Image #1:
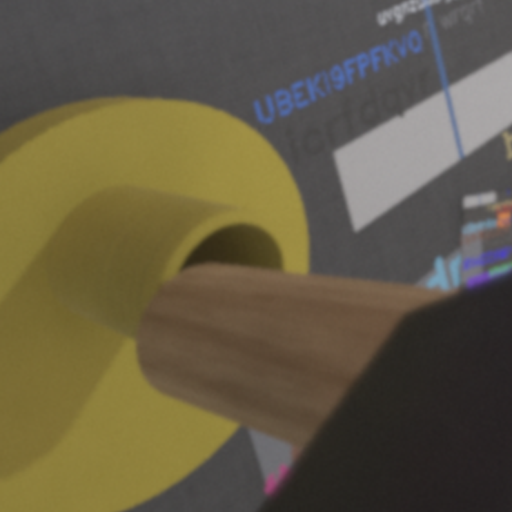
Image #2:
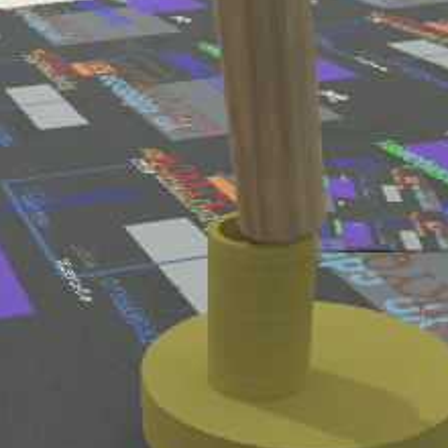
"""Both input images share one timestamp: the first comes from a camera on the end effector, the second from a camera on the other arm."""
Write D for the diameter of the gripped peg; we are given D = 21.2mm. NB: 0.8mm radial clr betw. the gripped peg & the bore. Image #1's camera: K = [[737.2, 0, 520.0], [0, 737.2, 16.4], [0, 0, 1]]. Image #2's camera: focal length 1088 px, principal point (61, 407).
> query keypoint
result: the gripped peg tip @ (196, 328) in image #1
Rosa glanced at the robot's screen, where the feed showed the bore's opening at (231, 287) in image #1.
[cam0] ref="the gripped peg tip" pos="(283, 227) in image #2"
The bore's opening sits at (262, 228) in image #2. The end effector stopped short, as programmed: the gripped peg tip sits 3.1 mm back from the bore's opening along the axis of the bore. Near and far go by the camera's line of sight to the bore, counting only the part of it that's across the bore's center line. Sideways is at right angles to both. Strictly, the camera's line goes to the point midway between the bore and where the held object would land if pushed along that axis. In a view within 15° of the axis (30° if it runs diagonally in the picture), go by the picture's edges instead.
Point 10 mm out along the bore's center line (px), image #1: (263, 297)
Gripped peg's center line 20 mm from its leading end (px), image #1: (255, 342)
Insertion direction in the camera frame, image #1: [-0.80, 0.03, 0.60]
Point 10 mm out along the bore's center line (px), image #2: (264, 190)
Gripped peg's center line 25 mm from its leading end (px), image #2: (274, 132)
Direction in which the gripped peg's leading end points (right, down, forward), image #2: [0.20, 0.81, 0.55]
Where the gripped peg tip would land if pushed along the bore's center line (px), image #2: (282, 239)
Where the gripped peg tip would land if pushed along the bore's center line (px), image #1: (186, 324)

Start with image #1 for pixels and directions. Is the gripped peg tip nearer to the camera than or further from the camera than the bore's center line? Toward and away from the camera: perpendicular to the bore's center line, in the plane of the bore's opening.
Nearer

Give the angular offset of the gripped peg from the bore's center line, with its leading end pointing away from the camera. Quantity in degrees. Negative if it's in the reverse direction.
+8

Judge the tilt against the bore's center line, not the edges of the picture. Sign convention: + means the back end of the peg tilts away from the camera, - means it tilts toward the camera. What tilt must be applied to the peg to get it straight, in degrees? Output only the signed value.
+8

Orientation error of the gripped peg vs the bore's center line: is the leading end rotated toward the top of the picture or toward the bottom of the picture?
Down

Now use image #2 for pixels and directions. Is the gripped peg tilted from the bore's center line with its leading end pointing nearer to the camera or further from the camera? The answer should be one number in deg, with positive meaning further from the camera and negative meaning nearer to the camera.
+6

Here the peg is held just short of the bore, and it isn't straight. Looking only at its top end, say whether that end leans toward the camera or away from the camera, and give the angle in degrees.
Toward the camera, 6°
